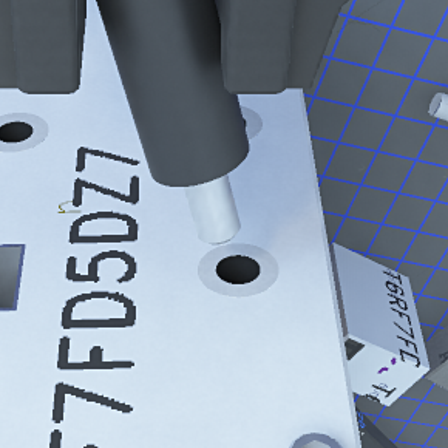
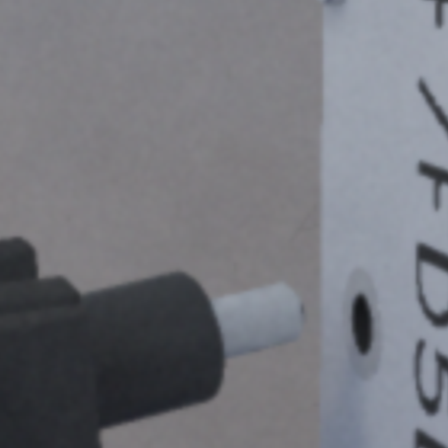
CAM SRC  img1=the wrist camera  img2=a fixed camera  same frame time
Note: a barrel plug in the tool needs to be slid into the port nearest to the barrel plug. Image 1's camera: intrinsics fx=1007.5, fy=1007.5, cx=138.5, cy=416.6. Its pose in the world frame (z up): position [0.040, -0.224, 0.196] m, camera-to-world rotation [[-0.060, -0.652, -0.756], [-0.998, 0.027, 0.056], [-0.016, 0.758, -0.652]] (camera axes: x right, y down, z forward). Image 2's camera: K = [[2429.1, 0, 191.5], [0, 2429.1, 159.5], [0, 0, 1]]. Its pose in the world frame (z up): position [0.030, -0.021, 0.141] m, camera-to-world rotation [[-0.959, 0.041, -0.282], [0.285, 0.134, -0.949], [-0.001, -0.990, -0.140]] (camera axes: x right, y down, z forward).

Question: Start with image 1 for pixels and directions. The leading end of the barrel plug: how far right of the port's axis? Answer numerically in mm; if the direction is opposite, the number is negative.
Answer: -2.3

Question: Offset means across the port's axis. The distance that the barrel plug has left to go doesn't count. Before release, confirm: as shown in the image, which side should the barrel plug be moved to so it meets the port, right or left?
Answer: Right

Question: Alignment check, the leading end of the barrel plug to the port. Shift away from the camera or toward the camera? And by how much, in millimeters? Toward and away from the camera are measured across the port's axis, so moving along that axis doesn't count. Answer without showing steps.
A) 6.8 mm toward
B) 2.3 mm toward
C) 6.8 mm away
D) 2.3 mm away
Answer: D

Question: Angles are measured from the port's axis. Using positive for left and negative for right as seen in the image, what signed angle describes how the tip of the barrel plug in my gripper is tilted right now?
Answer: -14°

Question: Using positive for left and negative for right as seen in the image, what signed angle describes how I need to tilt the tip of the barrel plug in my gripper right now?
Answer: 14°

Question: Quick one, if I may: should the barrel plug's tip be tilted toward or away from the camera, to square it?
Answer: Away

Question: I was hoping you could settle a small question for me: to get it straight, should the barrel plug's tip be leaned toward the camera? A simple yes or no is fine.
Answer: No
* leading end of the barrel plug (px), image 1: (220, 235)
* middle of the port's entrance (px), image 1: (238, 269)
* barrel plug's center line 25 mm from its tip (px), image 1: (168, 46)
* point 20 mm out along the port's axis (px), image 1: (241, 139)
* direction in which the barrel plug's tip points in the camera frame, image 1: [0.28, 0.71, 0.64]
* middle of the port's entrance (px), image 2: (362, 324)
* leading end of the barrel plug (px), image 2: (293, 310)
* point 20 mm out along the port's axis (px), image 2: (156, 337)
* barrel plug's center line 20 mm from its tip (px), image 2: (101, 359)
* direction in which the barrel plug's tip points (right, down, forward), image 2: [0.86, -0.18, 0.47]
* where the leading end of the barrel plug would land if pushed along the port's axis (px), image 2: (371, 305)
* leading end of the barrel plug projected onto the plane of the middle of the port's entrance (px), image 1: (220, 281)

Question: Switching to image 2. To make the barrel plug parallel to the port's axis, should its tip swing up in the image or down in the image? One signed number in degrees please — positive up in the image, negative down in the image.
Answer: -9

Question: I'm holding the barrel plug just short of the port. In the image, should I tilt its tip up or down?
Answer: Down
